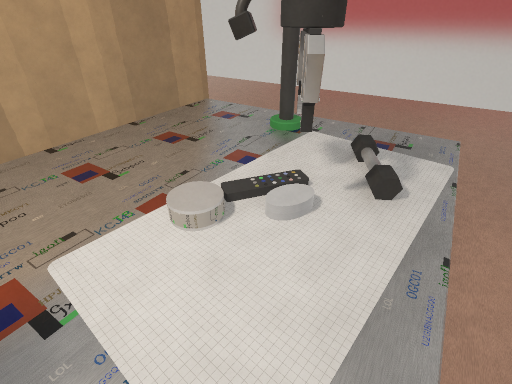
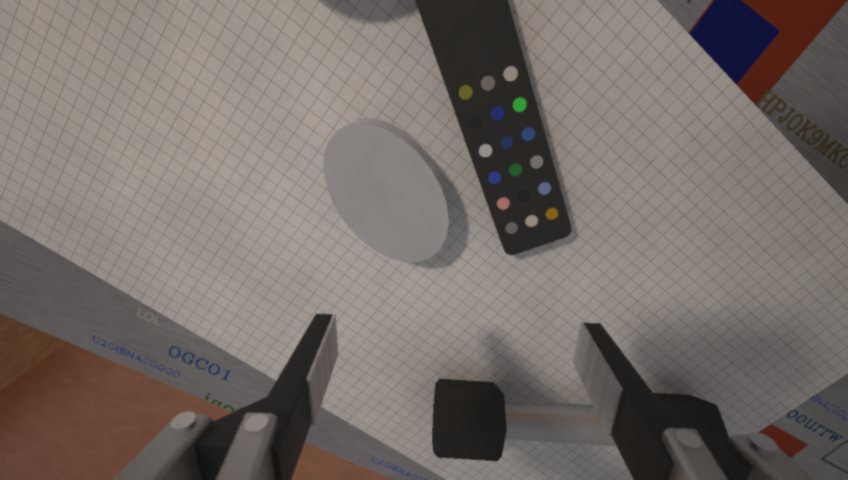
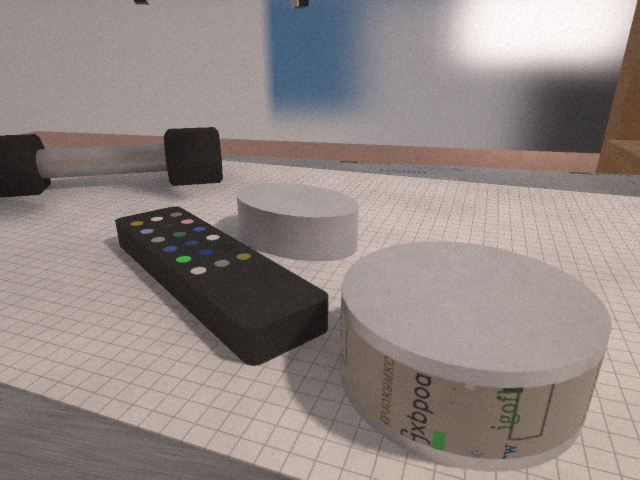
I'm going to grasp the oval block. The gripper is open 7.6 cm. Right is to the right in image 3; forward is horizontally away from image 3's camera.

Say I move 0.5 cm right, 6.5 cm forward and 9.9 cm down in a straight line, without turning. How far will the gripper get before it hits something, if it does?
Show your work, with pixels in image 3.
Path of the gripper's tip: (224, 5) to (258, 161)
Height above the table: 13.2 cm to 3.3 cm
Nothing is in the way.
Answer: All the way
